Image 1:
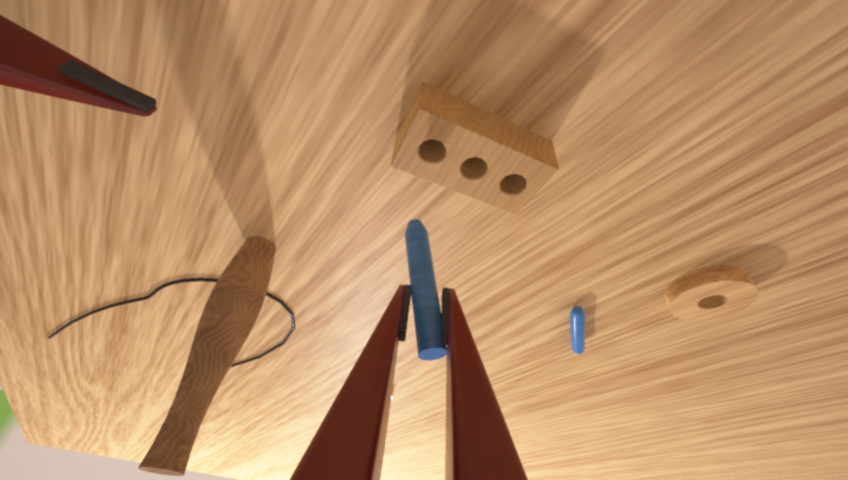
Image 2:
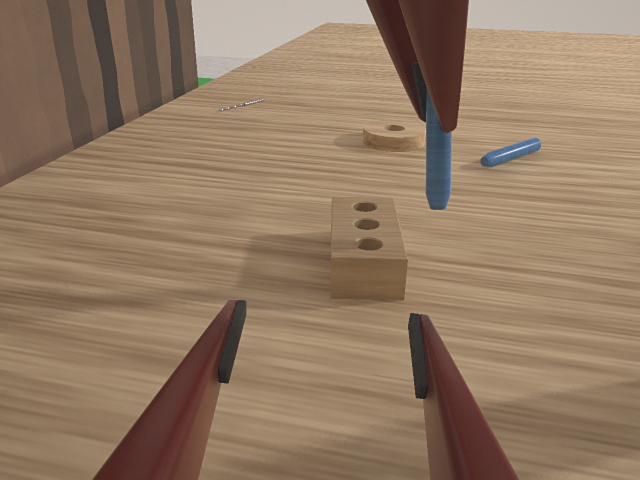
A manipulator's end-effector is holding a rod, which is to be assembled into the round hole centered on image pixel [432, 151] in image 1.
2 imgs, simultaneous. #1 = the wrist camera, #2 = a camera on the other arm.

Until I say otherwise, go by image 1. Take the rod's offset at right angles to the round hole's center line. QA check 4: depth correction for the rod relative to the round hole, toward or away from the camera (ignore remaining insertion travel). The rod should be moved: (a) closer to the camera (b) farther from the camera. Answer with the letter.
a

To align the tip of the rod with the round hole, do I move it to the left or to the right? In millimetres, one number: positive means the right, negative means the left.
4.2

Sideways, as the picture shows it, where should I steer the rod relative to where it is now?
Further right

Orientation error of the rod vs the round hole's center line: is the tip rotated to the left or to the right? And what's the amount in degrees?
left, 10°

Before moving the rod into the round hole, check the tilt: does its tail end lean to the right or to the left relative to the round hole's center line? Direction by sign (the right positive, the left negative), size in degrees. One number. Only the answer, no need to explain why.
10
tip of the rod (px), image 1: (415, 224)
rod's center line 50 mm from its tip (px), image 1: (429, 328)
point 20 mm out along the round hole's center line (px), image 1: (429, 184)
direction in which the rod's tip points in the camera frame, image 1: [-0.11, -0.77, 0.63]
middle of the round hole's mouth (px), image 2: (368, 243)
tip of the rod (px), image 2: (437, 208)
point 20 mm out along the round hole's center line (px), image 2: (371, 199)
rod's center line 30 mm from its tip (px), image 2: (438, 135)
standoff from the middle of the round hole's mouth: 14.2 mm
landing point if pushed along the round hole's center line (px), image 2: (434, 238)
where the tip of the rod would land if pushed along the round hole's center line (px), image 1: (417, 201)

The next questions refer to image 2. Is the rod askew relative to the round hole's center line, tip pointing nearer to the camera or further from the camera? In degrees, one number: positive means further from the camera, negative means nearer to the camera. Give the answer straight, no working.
-9
